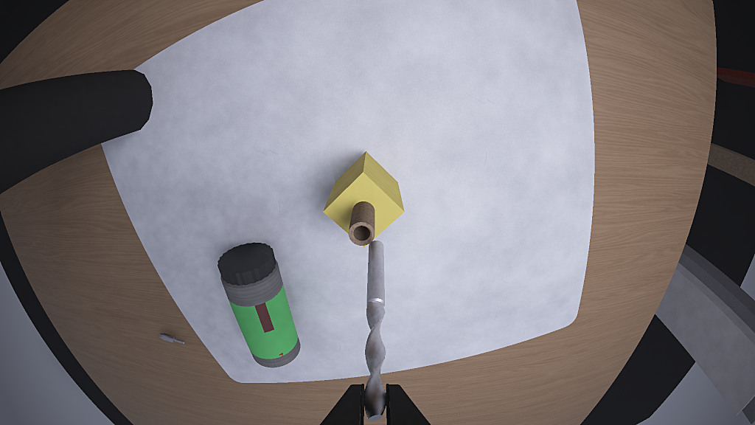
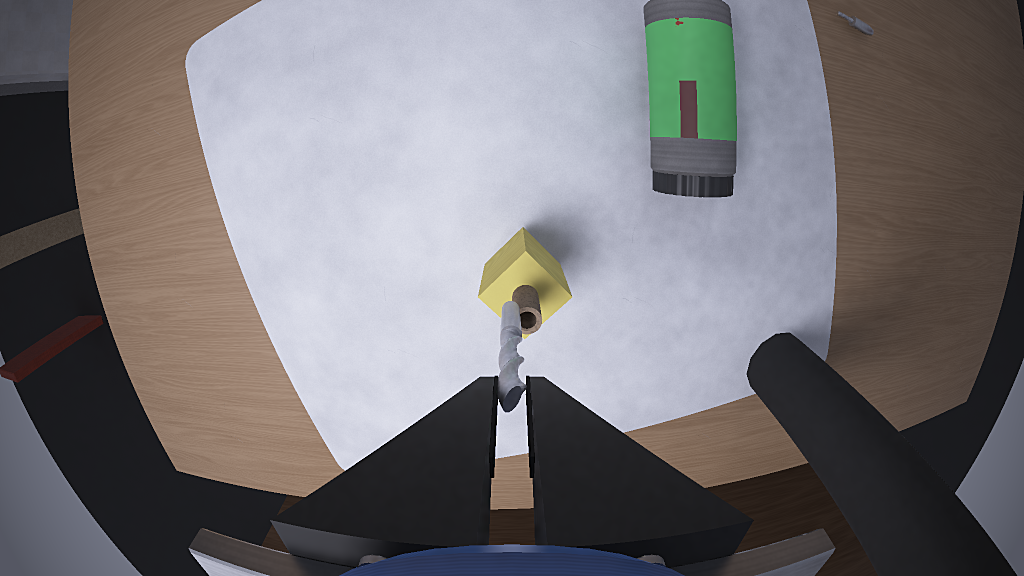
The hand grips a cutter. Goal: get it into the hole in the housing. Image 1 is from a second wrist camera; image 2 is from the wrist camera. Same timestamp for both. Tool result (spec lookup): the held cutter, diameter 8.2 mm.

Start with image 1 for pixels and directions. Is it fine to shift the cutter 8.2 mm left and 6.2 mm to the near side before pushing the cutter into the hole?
No. Tilt the cutter's back end 10 deg to the near side, pivoting on its leading end. Then make that move, and guide it straight in.
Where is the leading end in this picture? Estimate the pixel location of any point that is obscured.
[376, 245]
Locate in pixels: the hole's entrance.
[361, 234]
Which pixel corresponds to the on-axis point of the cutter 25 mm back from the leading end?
[376, 277]
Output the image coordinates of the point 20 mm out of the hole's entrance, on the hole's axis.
[360, 253]
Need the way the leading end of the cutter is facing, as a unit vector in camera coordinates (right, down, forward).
[0.00, -0.55, 0.84]
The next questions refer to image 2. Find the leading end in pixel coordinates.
[510, 309]
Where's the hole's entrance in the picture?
[527, 320]
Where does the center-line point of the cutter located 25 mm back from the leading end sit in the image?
[510, 323]
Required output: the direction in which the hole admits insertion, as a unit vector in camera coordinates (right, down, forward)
[0.00, -0.35, 0.94]
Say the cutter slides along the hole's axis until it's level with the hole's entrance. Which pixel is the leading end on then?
[510, 308]
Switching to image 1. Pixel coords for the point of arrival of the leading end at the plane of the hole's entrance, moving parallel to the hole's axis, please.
[376, 244]
